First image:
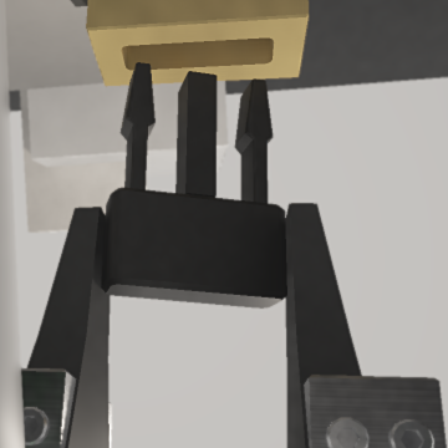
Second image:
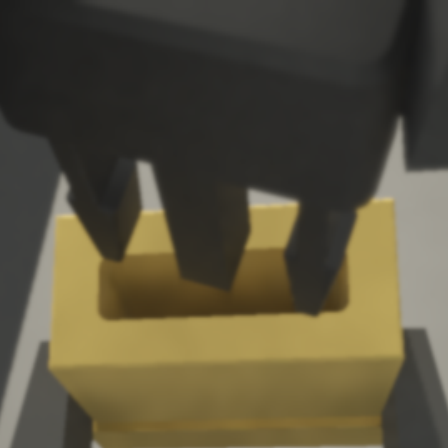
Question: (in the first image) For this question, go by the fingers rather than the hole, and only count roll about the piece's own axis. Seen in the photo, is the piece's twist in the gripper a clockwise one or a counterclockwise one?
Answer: It's a clockwise twist.
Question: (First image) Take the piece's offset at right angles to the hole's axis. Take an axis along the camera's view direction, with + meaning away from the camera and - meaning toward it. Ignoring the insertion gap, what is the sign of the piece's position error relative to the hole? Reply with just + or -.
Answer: +
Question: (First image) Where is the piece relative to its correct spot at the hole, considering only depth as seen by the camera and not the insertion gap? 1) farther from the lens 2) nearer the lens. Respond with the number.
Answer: 1
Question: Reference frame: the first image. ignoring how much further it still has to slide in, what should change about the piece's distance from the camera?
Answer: make it closer
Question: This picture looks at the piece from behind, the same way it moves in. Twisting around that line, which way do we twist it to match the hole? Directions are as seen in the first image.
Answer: Counterclockwise.
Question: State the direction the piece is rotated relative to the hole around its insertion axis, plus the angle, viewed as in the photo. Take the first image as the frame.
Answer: clockwise, 18.9°
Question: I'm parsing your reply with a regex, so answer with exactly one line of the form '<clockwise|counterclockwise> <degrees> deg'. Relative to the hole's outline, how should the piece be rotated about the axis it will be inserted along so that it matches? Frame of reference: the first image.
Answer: counterclockwise 18.9 deg
